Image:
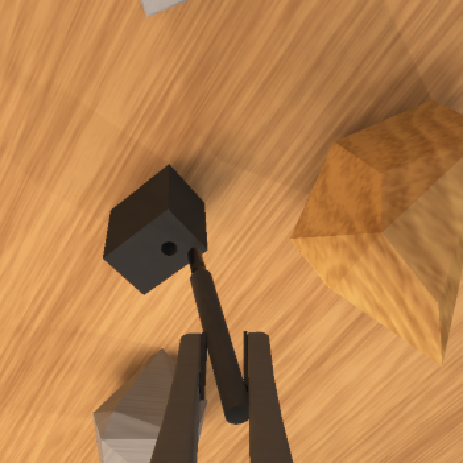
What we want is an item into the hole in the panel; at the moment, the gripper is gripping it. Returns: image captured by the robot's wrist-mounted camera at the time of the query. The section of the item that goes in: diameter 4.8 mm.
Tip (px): [193, 249]
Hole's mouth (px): [169, 248]
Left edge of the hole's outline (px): [160, 248]
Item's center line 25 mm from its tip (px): [205, 296]
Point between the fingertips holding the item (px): [225, 338]
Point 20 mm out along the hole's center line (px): [168, 284]
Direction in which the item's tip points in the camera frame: [-0.20, -0.66, 0.73]
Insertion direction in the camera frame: [-0.07, -0.66, 0.75]
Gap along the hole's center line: 2.7 mm
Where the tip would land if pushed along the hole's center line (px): [192, 245]
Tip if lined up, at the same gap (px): [169, 253]
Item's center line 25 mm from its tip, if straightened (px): [194, 296]

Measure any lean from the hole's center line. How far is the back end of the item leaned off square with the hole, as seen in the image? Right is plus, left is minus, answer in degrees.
8°

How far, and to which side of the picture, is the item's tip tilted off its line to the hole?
8° to the left

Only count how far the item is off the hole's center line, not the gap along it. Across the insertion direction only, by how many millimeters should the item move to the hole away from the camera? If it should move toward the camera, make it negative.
+1.4 mm
